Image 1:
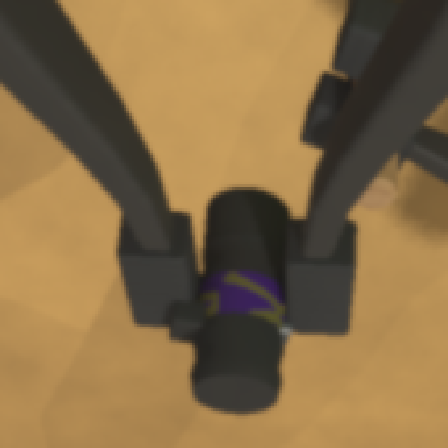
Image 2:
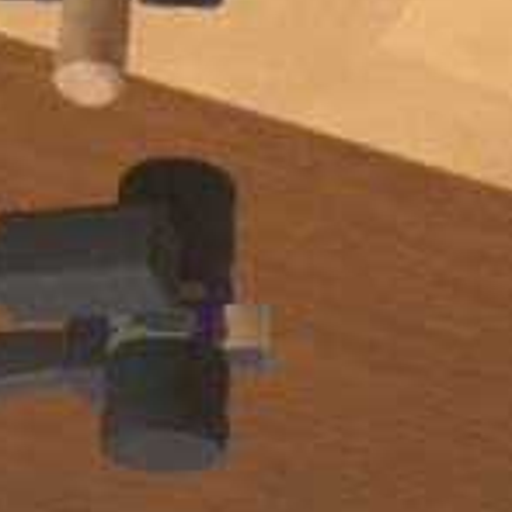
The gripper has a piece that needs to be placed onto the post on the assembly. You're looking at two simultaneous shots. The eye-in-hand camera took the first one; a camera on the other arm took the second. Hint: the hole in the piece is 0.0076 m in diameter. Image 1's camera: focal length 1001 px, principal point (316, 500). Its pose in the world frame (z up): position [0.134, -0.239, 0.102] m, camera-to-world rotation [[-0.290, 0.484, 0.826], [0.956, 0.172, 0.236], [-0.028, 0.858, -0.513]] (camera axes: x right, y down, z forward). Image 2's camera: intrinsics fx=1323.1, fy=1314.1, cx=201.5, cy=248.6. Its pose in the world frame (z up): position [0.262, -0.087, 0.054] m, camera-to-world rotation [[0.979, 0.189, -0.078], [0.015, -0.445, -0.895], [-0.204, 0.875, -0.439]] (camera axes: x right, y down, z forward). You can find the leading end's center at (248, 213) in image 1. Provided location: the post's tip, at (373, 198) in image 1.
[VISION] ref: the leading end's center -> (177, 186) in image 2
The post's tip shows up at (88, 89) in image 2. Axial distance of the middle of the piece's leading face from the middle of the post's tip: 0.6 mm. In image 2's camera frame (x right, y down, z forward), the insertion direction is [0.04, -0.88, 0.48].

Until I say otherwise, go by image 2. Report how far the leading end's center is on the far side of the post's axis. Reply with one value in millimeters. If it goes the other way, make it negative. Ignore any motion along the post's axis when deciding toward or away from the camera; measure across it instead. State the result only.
17

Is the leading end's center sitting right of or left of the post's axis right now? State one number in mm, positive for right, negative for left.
10

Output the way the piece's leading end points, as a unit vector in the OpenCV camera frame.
[0.04, -0.88, 0.48]

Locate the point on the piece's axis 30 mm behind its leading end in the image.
(164, 431)

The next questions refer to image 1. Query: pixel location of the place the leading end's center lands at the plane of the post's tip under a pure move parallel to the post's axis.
(249, 209)

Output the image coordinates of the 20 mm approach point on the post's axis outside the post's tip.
(371, 309)

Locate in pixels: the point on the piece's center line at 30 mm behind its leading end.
(236, 381)

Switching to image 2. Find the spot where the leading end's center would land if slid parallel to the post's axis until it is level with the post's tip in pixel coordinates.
(177, 182)

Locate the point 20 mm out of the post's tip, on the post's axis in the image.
(72, 258)
